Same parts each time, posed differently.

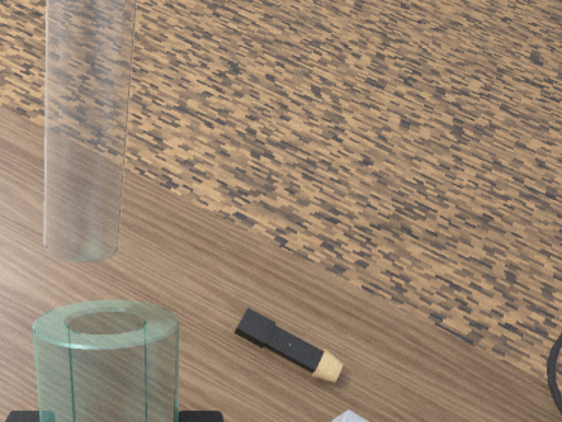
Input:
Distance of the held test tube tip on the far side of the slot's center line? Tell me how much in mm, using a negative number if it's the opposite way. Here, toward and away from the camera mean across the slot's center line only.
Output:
2.2

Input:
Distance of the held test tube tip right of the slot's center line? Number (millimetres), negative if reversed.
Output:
-3.6
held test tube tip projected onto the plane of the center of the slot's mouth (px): [84, 316]

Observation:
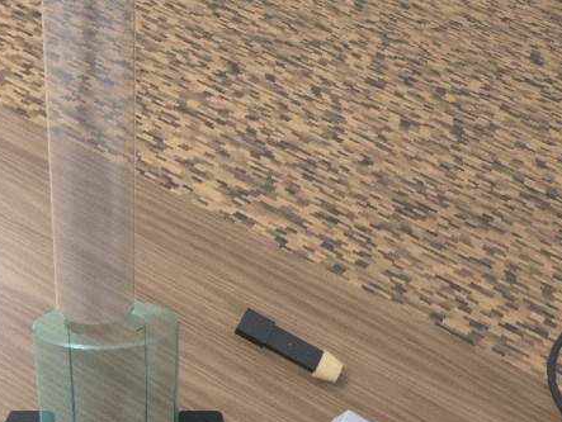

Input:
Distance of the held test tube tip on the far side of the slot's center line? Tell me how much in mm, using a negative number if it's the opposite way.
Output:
-5.3

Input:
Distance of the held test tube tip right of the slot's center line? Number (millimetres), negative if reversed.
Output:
-1.6
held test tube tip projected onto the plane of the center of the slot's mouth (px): [97, 331]

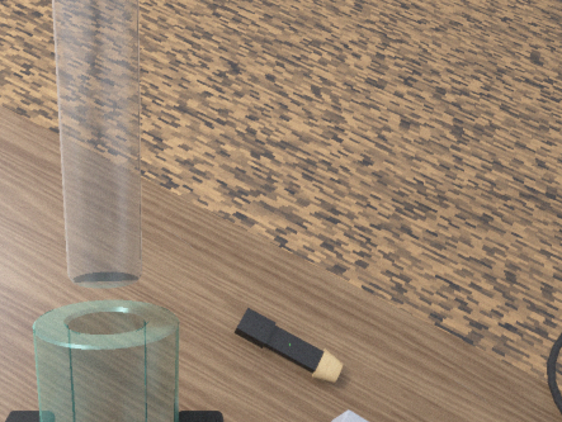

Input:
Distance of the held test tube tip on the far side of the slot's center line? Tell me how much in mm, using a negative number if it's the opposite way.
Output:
0.0

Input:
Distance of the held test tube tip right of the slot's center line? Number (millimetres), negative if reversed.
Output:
0.0
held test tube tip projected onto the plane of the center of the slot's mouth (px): [106, 319]

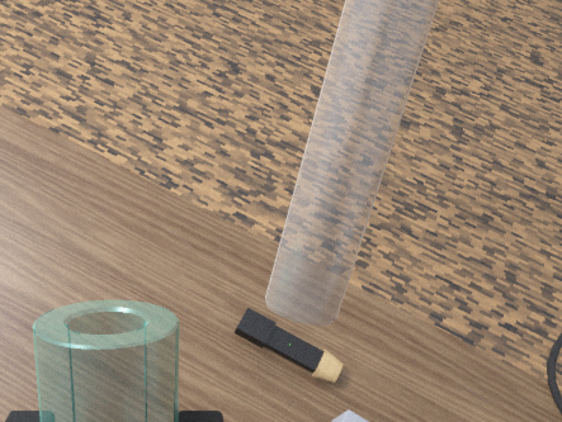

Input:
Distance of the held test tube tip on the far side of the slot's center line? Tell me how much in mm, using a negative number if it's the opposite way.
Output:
2.5

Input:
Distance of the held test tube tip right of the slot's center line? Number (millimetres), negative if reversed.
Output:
31.2
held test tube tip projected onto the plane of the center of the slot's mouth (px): [298, 319]

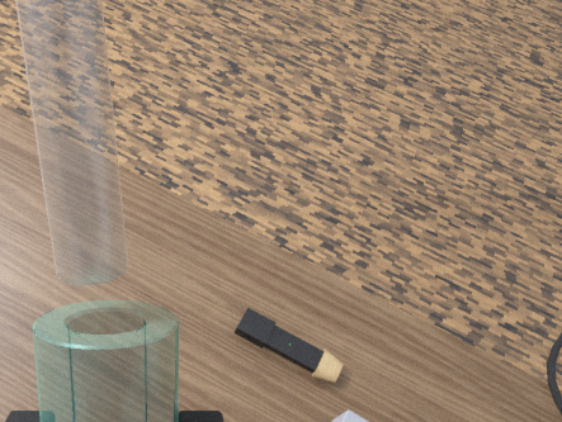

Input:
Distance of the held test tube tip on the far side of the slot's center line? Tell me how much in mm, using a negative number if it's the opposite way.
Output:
2.6

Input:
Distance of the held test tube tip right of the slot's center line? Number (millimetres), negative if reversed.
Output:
-1.9
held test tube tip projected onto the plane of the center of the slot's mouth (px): [94, 315]

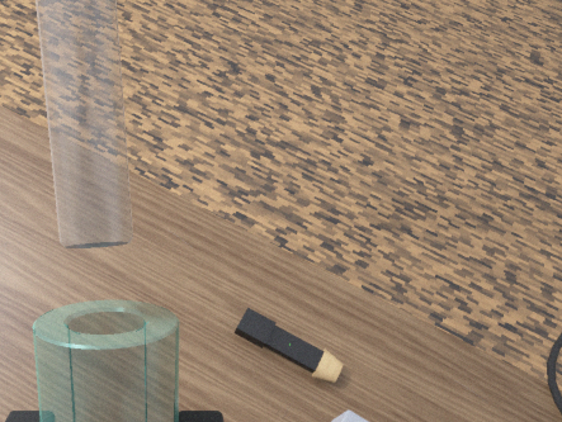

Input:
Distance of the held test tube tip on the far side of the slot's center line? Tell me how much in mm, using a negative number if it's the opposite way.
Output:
2.6

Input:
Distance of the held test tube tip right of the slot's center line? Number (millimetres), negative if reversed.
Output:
-1.1
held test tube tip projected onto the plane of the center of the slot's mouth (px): [100, 315]

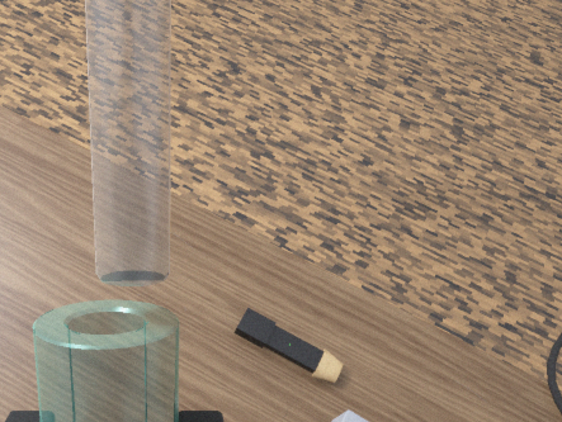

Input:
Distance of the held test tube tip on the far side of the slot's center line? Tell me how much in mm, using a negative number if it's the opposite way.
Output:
-0.4

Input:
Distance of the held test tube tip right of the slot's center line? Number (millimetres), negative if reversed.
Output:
4.4
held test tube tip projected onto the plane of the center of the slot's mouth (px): [134, 319]

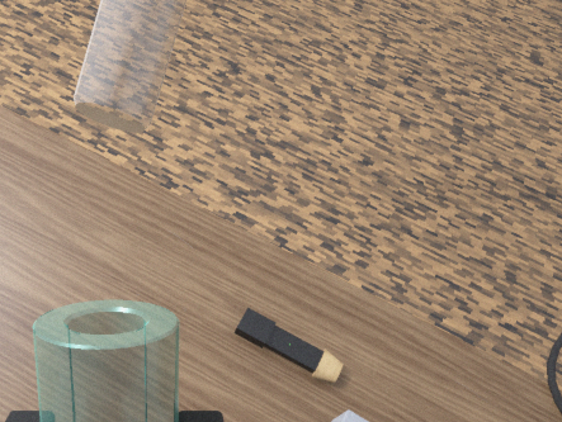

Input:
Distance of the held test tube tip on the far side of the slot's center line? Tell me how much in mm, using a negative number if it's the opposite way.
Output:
0.8

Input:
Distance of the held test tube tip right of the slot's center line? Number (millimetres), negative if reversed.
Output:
1.6
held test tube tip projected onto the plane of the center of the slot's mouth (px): [116, 317]
